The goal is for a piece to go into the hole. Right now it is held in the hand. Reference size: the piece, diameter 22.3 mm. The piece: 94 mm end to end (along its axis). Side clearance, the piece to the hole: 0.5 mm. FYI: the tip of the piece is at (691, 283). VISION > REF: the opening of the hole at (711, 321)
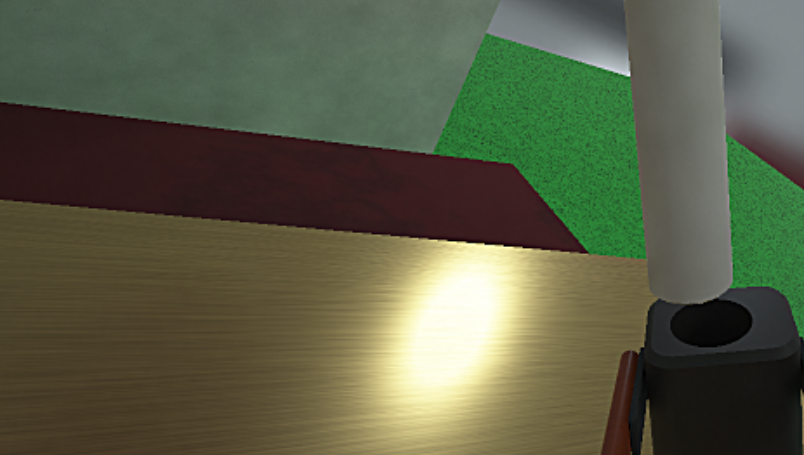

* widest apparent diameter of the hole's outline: 83 px
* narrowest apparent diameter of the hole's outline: 48 px

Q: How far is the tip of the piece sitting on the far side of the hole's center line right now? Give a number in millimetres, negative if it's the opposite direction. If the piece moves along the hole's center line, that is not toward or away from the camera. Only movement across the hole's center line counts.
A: -7

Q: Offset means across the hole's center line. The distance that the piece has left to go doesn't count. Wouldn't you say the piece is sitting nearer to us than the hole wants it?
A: Yes
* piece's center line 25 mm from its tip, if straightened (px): (685, 194)
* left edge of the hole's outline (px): (670, 325)
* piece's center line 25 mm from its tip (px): (685, 194)
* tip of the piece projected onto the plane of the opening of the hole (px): (695, 337)
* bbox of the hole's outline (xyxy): [670, 299, 752, 347]

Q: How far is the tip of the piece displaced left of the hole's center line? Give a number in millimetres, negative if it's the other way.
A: 5
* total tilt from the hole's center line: 0°
